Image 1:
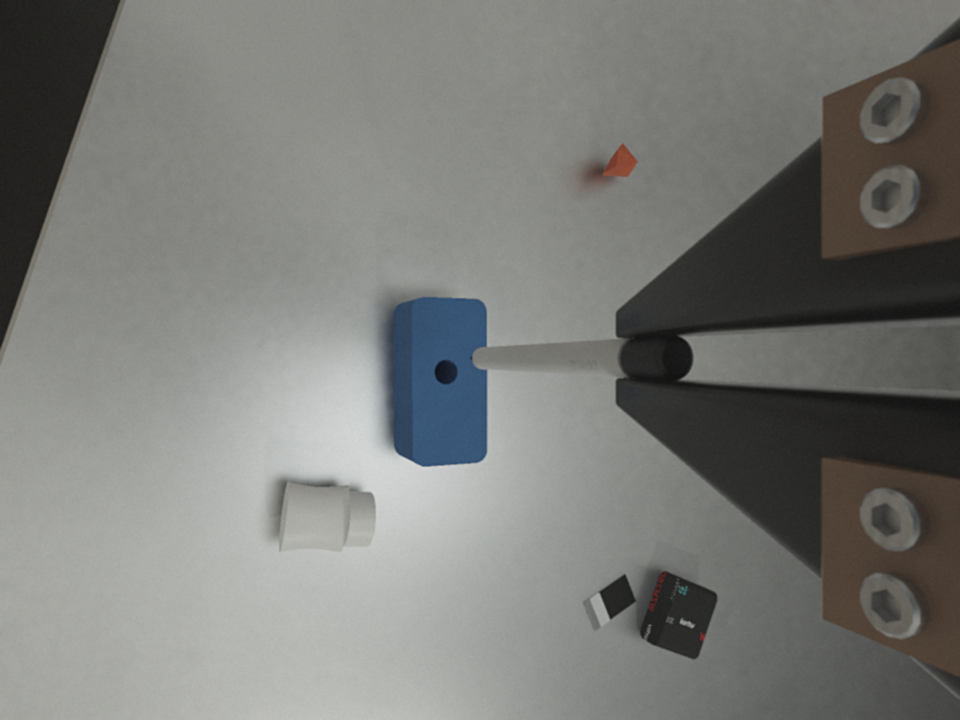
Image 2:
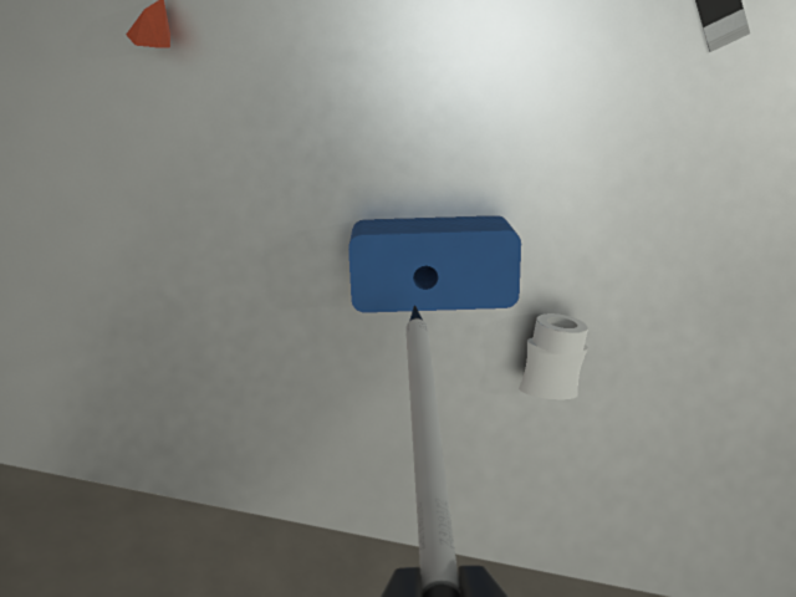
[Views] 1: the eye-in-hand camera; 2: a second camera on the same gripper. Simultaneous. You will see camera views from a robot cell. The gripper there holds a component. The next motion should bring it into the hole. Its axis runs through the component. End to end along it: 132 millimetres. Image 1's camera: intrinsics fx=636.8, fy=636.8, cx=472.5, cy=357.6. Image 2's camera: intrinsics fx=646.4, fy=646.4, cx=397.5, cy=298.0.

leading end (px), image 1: (470, 358)
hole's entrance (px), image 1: (446, 372)
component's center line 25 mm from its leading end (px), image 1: (490, 358)
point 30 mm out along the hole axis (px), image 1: (475, 373)
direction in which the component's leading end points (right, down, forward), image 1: [-0.26, 0.00, 0.97]
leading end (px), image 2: (414, 306)
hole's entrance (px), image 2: (425, 277)
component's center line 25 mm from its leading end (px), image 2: (418, 342)
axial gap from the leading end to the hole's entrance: 29 mm
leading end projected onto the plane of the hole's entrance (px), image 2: (411, 280)
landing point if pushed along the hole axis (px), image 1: (443, 358)

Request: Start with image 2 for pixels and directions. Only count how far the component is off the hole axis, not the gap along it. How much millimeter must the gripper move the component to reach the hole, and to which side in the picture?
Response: 6 mm to the right

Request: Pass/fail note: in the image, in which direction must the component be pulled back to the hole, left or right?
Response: Right

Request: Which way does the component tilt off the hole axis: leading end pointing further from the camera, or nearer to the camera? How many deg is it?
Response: 8° nearer

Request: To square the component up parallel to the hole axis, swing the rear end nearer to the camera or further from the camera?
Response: nearer
